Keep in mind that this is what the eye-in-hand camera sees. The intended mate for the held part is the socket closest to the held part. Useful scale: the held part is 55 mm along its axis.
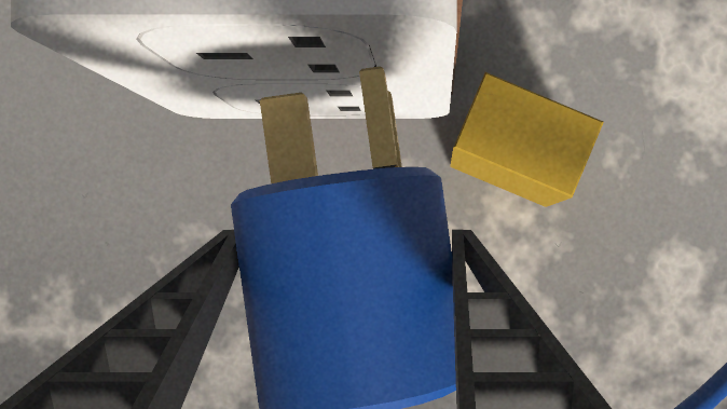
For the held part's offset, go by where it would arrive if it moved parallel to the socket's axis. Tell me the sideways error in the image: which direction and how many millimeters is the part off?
Right, 10.7 mm
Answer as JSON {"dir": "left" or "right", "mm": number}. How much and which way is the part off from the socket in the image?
{"dir": "right", "mm": 10.7}
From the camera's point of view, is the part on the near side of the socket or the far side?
The near side.
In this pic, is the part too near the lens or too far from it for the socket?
Too near
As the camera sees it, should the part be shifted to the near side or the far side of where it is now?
the far side
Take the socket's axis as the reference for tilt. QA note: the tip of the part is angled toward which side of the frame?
Left
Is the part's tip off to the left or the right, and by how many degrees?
The left, 8°
